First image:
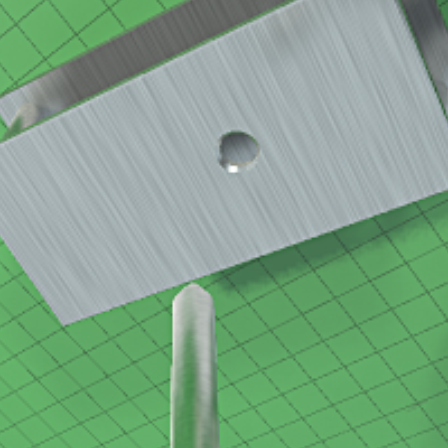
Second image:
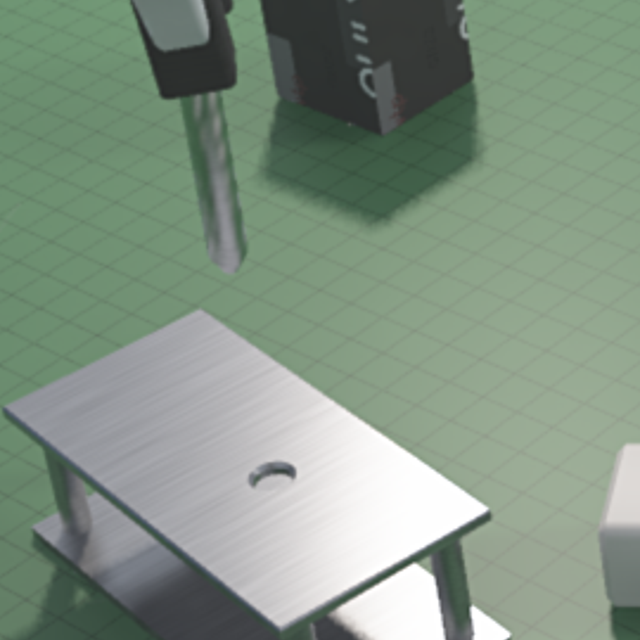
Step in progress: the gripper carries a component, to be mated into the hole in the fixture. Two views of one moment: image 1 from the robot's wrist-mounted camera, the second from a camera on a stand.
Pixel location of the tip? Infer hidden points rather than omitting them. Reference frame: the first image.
(192, 290)
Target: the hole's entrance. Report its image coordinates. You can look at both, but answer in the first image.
(237, 152)
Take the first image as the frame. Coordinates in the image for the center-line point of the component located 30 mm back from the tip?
(195, 435)
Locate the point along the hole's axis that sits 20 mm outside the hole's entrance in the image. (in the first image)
(215, 220)
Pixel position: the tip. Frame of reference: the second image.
(231, 268)
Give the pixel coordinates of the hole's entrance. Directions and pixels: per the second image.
(272, 476)
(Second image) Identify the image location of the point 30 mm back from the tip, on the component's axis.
(203, 113)
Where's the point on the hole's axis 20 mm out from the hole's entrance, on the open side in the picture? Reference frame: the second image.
(250, 367)
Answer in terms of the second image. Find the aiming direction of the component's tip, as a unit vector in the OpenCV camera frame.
[0.03, 0.75, 0.66]
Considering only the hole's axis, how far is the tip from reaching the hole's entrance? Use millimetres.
38 mm
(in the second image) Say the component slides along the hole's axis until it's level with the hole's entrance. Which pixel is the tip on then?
(272, 476)
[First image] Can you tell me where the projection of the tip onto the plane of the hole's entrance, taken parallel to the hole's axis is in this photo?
(237, 152)
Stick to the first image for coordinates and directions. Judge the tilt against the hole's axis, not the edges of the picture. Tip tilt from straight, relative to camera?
4.0° away from the camera.
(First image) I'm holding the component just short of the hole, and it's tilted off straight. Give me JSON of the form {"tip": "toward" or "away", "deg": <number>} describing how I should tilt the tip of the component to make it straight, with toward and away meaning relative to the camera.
{"tip": "toward", "deg": 4.0}
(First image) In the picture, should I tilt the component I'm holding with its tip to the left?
No
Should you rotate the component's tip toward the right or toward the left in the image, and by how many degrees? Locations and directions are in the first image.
Toward the right, 11.0°
